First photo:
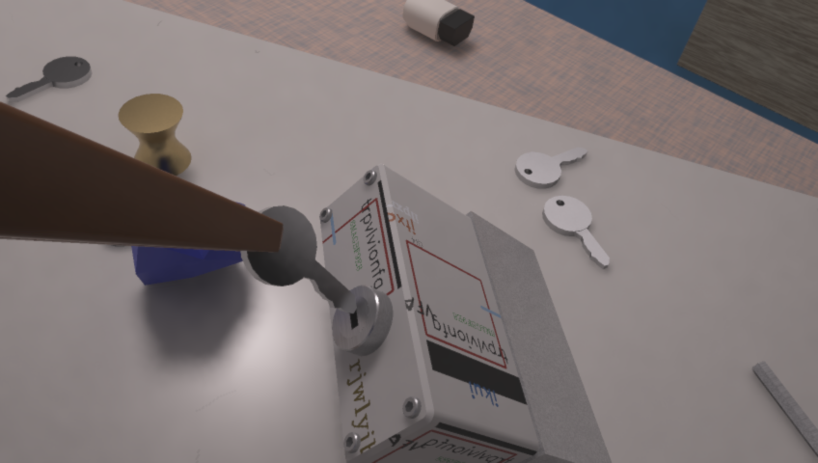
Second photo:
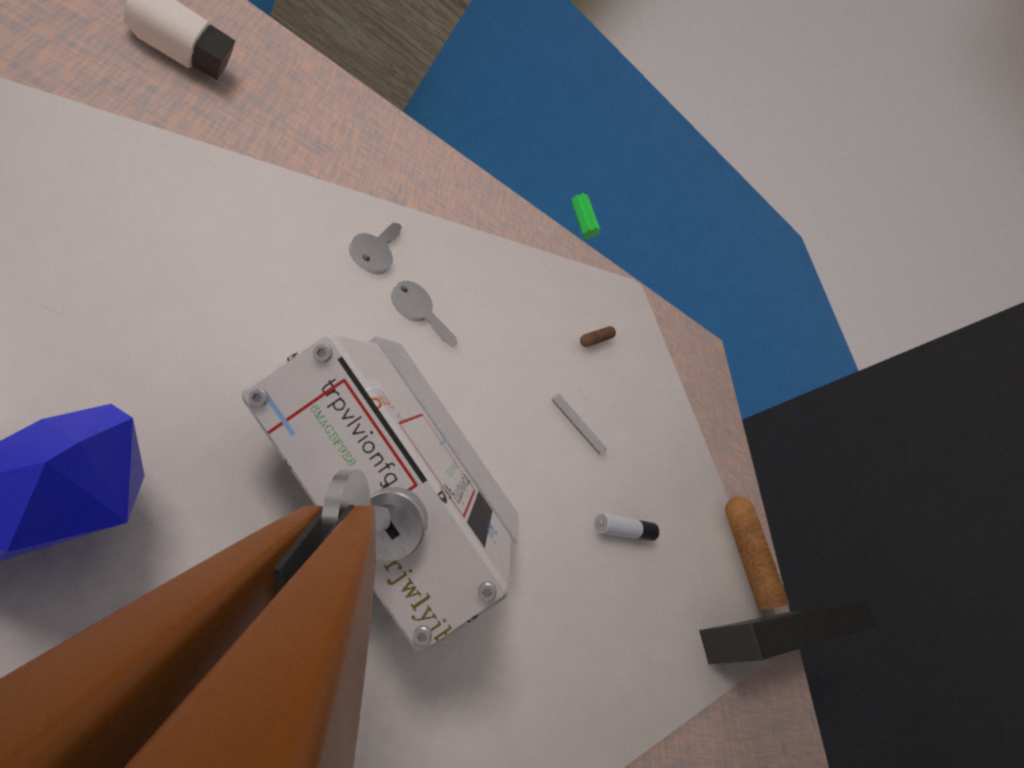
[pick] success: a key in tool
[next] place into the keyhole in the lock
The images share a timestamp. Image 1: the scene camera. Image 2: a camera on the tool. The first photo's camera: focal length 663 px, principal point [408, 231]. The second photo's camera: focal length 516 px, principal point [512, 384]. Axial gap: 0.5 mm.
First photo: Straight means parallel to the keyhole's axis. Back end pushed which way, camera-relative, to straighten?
Toward the camera.
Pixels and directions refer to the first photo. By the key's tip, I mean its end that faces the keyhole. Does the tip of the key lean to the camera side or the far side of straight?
It leans to the camera side, by 4°.
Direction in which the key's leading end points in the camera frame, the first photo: [0.60, 0.63, 0.50]
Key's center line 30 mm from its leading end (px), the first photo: [283, 249]
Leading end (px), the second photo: [385, 521]
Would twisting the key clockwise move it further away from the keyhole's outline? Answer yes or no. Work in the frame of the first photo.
Yes
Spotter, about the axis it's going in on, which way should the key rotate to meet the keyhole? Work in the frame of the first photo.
Counterclockwise
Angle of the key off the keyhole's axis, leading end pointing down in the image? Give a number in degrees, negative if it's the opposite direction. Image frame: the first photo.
16
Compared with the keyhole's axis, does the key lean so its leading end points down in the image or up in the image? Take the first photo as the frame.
Down
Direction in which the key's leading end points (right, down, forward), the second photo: [0.04, 0.28, 0.96]
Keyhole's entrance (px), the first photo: [353, 316]
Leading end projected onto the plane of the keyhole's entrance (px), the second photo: [386, 520]
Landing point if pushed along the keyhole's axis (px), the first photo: [353, 311]
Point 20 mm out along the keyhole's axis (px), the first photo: [301, 295]
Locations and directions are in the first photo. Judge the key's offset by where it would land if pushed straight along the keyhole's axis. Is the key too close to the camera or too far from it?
Too far
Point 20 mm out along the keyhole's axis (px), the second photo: [368, 549]
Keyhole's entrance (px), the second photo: [388, 526]
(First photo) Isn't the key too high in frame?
Yes
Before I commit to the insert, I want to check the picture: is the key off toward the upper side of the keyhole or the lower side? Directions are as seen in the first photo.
It's off toward the upper side in the picture.
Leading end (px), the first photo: [352, 310]
